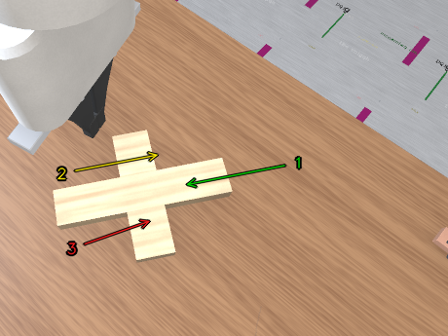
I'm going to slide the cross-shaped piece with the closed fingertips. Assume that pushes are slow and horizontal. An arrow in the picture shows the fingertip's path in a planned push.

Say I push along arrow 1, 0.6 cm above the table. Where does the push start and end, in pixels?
From (284, 165) to (187, 184)

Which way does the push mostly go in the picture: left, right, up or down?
left

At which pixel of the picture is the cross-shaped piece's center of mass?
(142, 193)

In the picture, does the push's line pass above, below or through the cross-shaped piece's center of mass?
Through it

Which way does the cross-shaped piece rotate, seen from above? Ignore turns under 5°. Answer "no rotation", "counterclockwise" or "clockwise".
no rotation
